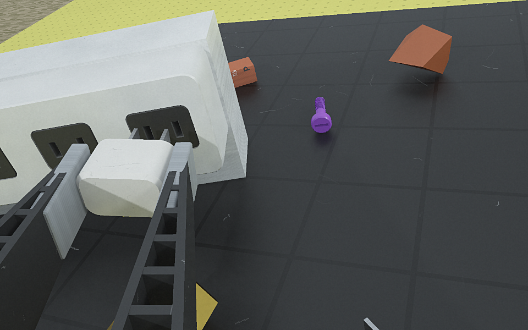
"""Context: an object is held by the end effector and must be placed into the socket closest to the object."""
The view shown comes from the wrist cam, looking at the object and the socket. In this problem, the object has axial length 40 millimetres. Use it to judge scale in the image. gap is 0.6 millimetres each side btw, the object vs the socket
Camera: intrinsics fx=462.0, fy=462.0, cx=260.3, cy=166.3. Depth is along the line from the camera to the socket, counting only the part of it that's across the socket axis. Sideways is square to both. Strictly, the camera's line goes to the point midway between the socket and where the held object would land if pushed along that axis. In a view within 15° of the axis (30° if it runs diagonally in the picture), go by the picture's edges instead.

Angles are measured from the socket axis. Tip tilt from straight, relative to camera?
2° toward the camera.
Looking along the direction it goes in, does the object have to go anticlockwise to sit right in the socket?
Yes
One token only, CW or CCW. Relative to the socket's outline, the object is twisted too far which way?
CW
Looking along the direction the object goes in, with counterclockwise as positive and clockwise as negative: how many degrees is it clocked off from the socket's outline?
-10°
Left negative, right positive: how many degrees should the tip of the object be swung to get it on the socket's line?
-4°
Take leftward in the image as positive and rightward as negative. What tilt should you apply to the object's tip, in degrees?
4°
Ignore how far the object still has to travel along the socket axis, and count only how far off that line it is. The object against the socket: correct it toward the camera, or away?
away
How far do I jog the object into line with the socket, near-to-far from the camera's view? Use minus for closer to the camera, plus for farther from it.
+1 mm
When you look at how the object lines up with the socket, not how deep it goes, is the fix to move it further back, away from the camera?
Yes
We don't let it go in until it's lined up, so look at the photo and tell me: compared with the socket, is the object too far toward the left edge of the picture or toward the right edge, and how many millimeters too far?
Toward the left edge, 4 mm
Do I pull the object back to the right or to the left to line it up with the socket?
right
